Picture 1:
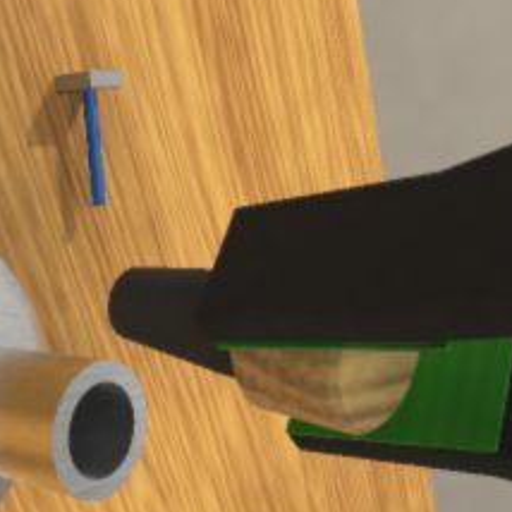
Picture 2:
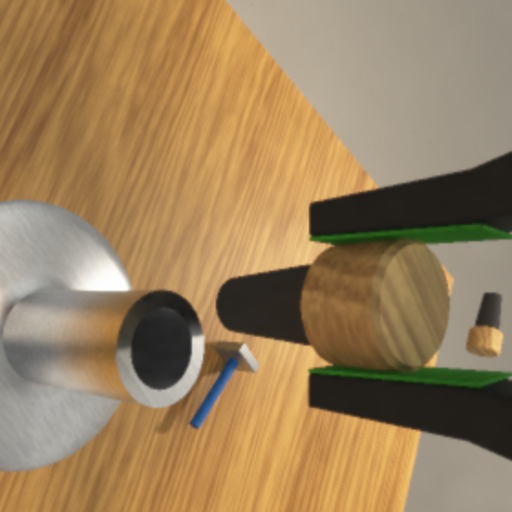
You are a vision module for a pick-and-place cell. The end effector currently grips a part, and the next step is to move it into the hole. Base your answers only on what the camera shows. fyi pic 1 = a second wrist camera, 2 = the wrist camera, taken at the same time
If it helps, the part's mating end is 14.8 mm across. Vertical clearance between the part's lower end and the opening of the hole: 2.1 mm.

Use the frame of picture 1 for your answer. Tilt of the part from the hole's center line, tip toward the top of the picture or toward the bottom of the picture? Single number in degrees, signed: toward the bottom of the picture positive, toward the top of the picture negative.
-6

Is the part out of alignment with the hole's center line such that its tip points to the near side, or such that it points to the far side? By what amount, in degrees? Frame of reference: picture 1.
4 degrees to the far side

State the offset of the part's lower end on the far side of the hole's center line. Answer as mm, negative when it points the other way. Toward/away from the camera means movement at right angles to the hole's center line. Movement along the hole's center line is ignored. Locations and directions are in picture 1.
1.0

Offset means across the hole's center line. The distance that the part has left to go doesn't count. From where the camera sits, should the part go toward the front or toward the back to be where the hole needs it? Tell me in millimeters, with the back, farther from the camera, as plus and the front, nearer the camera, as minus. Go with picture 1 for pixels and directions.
-1.0 mm

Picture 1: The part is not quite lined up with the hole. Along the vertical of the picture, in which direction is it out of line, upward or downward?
Upward

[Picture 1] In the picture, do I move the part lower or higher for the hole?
Move it lower in the picture.
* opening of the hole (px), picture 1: [102, 430]
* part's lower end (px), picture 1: [134, 303]
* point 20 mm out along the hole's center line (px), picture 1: [210, 453]
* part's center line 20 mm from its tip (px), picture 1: [238, 323]
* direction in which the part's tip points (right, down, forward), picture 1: [-0.66, -0.18, 0.73]
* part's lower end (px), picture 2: [237, 304]
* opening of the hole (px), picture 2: [162, 348]
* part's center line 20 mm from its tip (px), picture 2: [310, 305]
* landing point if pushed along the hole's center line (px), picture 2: [229, 304]
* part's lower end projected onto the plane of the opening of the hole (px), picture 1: [124, 302]

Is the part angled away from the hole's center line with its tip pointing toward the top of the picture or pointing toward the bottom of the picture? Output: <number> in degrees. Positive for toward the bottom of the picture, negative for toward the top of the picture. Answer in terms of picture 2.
0
